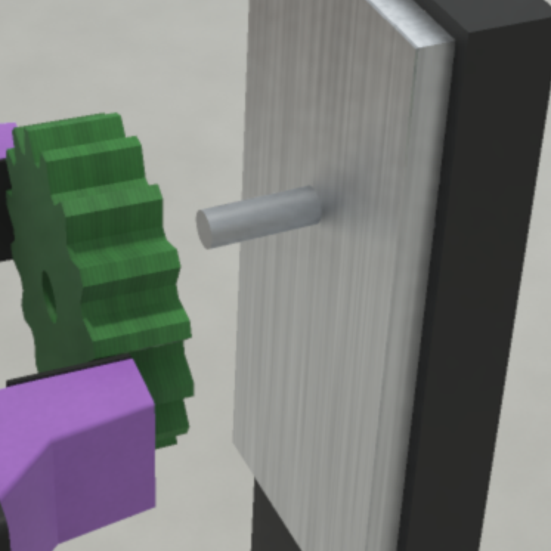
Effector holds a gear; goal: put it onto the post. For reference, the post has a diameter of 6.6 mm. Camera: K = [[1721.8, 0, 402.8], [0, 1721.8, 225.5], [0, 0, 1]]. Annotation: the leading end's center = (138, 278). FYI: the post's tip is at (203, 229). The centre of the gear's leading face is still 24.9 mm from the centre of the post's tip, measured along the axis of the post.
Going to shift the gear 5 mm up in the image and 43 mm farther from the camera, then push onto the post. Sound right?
No. Swing the gear's tail end 3° closer to the camera, pivoting on its leading end. Then make that move, and slide it straight on.
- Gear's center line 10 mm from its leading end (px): (64, 293)
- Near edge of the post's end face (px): (210, 228)
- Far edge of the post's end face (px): (197, 231)
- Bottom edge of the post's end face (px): (208, 249)
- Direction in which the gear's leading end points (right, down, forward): [0.91, -0.19, 0.38]
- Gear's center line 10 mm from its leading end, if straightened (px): (66, 295)
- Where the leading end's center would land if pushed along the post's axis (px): (309, 237)
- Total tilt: 4°
